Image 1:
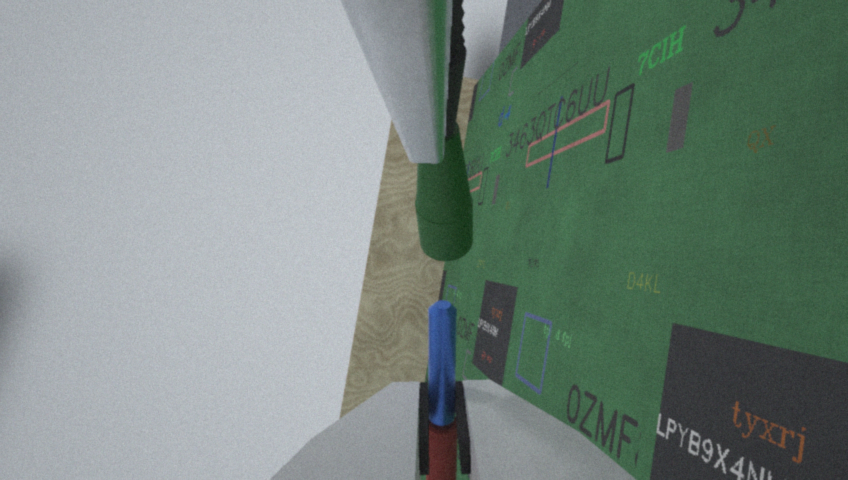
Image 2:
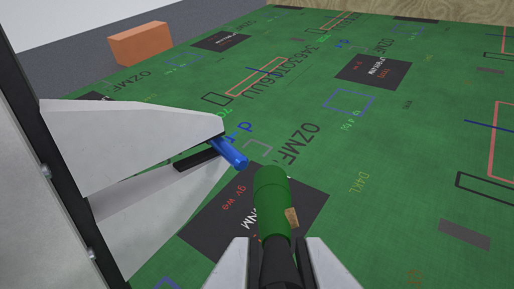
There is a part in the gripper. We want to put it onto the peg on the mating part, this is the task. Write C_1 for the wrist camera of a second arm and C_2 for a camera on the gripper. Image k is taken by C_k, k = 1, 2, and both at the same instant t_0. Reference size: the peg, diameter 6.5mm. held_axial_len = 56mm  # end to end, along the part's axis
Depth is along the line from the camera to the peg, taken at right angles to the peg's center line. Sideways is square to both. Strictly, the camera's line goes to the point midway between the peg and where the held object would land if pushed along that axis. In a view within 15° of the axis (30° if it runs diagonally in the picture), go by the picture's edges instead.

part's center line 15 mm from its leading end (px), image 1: (443, 194)
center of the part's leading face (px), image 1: (446, 240)
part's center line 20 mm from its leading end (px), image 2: (273, 215)
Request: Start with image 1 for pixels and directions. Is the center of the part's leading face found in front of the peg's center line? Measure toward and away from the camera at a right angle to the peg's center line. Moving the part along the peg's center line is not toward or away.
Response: no
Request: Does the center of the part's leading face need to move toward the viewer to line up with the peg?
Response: yes
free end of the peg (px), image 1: (442, 304)
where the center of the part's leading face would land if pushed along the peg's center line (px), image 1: (445, 296)
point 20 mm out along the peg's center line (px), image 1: (443, 221)
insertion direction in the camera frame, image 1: [0.01, 0.93, 0.37]
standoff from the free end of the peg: 13.9 mm
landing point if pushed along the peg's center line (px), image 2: (251, 163)
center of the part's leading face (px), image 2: (270, 179)
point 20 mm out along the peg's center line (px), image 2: (270, 189)
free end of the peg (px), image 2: (242, 164)
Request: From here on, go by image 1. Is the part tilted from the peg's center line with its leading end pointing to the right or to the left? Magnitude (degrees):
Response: 2.9° right
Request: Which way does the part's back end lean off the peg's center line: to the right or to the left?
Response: left
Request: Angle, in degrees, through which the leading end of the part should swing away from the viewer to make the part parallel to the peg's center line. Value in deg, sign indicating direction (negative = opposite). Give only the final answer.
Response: -29.1
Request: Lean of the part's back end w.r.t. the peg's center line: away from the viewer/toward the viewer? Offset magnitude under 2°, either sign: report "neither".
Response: toward
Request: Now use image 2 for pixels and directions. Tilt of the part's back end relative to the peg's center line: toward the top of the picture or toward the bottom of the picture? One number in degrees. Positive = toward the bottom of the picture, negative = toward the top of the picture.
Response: 21.4
